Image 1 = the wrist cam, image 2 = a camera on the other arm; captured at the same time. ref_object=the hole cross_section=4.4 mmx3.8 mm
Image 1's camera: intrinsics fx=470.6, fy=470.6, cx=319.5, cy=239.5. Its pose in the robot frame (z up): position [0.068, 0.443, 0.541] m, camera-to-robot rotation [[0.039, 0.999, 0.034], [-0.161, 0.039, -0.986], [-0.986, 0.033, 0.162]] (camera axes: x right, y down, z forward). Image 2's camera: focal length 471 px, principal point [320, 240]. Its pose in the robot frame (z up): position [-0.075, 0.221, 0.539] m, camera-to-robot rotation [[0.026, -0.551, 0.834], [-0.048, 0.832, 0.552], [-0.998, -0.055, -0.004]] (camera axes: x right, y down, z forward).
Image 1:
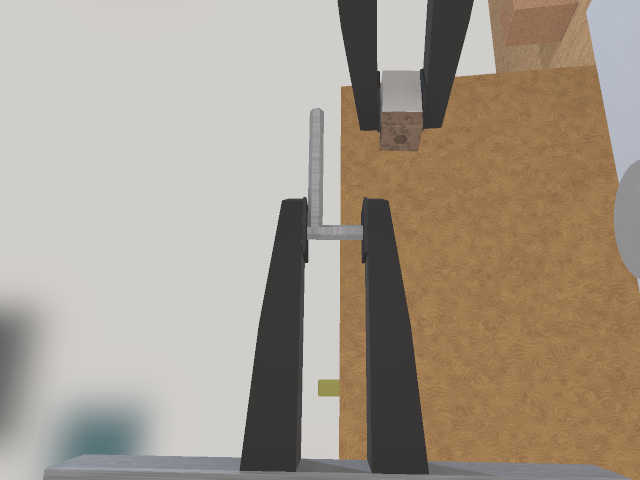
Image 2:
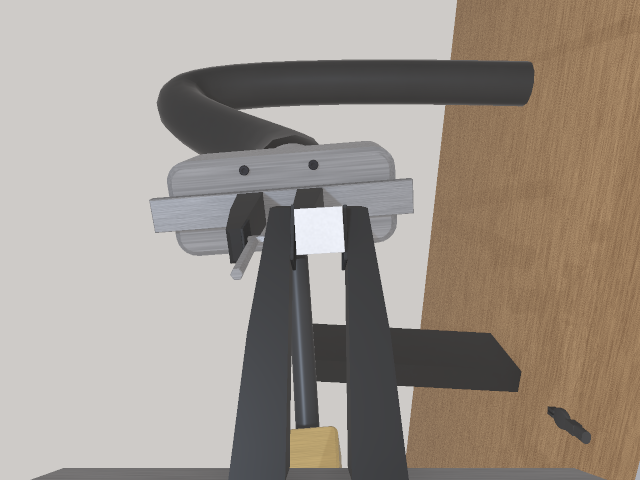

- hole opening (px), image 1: [400, 139]
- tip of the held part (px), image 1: [316, 111]
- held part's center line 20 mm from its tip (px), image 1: [315, 175]
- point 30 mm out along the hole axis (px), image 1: [402, 222]
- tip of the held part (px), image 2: [236, 274]
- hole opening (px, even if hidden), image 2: [317, 230]
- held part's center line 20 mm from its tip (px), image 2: [247, 254]
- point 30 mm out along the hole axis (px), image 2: [316, 230]
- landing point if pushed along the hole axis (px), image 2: [236, 274]
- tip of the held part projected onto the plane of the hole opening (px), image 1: [317, 109]
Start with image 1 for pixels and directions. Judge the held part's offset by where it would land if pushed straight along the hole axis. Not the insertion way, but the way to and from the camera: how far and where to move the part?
11.7 mm farther from the camera
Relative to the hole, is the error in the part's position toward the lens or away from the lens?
Toward the lens
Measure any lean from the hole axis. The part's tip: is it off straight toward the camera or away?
Toward, by 15°.
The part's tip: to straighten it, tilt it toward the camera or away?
Away, by 15°.
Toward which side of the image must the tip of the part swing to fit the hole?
Right
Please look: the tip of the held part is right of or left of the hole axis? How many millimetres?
left, 24.9 mm
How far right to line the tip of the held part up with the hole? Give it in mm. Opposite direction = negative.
24.9
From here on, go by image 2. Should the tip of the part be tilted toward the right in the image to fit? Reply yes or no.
yes
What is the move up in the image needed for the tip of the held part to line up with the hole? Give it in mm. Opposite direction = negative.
13.1
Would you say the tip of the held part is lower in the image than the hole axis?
yes
